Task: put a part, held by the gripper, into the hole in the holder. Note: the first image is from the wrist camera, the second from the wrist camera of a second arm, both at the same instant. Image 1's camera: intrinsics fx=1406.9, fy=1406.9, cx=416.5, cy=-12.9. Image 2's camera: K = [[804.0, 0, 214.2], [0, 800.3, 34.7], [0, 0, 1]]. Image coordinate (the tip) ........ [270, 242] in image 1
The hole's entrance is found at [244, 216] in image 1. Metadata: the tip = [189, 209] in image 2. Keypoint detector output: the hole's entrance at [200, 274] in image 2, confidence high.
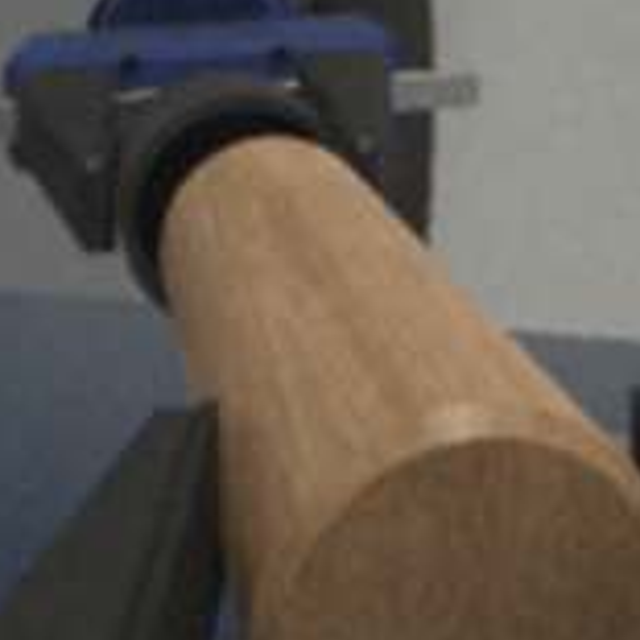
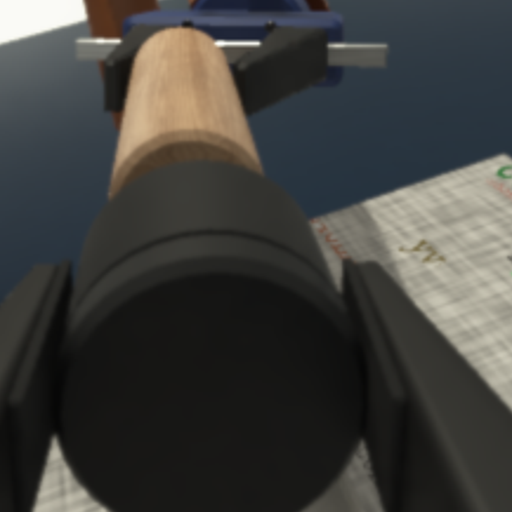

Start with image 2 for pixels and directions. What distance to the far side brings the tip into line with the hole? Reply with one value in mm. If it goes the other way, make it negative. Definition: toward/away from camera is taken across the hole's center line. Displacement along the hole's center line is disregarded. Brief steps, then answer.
Image 2: tip at [189, 209], hole at [200, 274]
Image 1: tip at [270, 242], hole at [244, 216]
Let g be the gap along the axis, d the offset away from image 2's camera, and s the offset to the right in image 2
s ≈ -1.0 mm
In image 2 it looks 11.5 mm out along the axis: 0.46 g - 0.89 d - 0.01 s = 11.5
In image 1 it looks 4.9 mm out along the axis: 0.25 g + 0.85 d - 0.45 s = 4.9
Solving: g = 22.4 mm, d = -1.3 mm
Final answer: +1.3
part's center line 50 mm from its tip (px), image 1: [332, 359]
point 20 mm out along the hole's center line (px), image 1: [261, 248]
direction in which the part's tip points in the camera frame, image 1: [-0.23, -0.07, 0.97]
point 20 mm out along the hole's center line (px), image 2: [195, 220]
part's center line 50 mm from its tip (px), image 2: [184, 127]
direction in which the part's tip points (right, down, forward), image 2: [0.06, 0.19, -0.98]
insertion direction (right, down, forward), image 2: [0.06, 0.19, -0.98]
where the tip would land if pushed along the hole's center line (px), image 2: [194, 266]
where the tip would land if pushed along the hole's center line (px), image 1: [250, 207]
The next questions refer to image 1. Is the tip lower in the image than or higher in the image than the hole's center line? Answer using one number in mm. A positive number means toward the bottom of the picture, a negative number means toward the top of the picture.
-1.3
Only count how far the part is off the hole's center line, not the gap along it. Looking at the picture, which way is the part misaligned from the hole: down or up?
Up
